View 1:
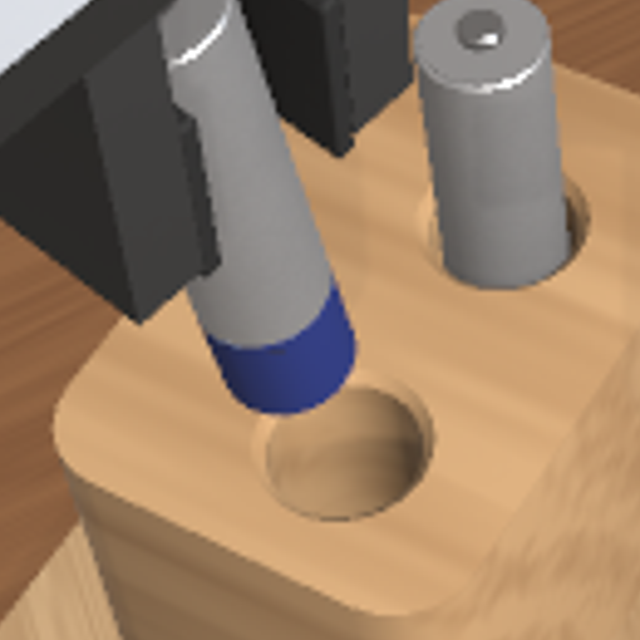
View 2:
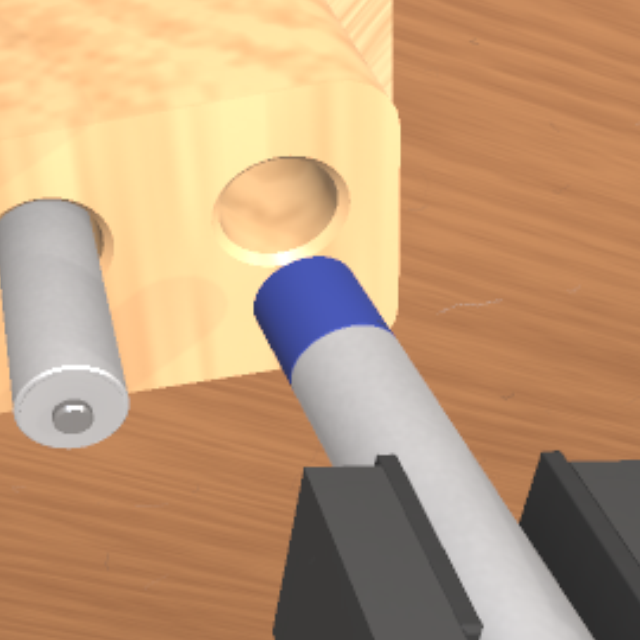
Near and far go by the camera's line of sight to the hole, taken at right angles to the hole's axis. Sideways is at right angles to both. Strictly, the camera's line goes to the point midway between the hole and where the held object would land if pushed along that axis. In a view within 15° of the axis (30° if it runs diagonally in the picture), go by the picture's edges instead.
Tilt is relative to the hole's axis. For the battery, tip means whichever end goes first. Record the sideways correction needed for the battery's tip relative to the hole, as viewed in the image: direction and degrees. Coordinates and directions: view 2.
Right, 6°

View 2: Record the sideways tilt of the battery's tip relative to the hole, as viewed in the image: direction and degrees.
Left, 6°

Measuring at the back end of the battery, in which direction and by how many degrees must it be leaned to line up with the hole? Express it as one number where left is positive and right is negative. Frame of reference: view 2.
+6°

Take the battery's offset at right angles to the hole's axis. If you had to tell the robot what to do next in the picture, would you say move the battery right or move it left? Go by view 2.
I'd say move it right.

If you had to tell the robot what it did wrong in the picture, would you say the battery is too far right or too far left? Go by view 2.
I'd say it's too far left.

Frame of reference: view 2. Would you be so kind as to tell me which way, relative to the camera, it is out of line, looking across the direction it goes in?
Away from the camera
